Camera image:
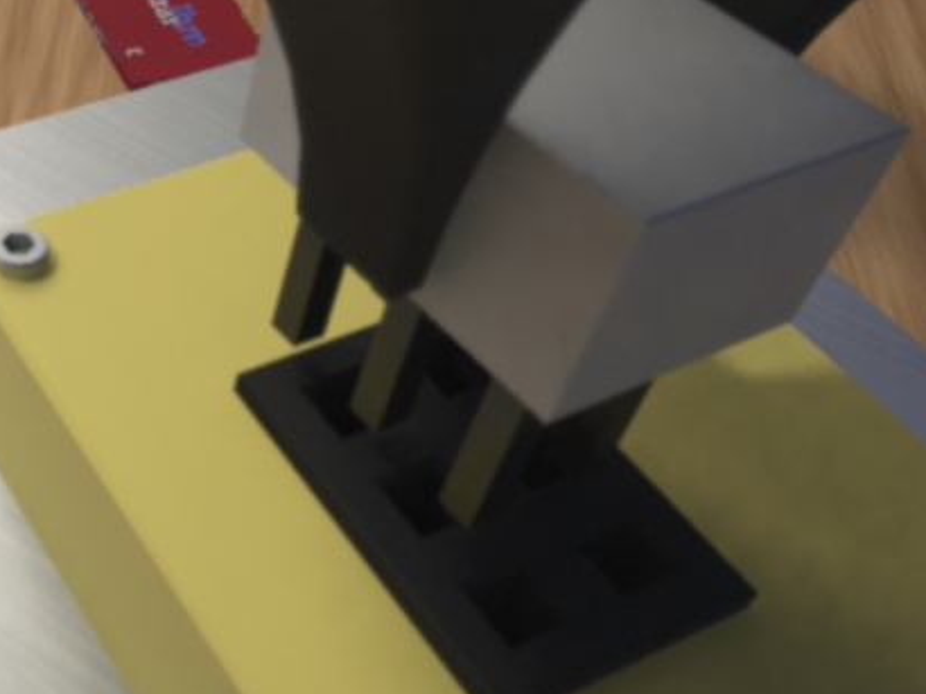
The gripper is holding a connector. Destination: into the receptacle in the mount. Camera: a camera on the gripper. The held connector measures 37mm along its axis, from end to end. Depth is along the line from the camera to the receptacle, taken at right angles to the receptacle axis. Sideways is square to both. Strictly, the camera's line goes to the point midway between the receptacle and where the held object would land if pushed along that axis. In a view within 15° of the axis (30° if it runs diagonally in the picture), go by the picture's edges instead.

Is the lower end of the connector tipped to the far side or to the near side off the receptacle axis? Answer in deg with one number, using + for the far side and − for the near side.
-4.8
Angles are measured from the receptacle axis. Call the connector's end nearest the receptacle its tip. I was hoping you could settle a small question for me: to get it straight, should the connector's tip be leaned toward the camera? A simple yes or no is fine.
No
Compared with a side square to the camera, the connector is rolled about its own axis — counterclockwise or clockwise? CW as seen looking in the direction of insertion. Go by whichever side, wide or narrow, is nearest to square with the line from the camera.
Clockwise
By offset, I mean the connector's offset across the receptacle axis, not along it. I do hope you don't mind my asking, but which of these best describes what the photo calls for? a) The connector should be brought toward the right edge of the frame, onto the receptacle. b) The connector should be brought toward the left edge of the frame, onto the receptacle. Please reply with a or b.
a
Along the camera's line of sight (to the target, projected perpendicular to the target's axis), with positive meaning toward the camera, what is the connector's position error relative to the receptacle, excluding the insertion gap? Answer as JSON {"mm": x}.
{"mm": -3}
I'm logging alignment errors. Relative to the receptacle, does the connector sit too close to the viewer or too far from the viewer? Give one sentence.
It sits too far from the viewer.
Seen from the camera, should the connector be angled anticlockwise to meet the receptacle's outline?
No
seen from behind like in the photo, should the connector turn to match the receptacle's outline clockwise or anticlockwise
clockwise
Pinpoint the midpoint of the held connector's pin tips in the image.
(430, 393)
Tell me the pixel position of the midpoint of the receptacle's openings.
(484, 474)
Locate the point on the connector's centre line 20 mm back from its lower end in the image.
(501, 216)
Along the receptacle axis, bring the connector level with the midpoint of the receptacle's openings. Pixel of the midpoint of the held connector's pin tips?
(419, 419)
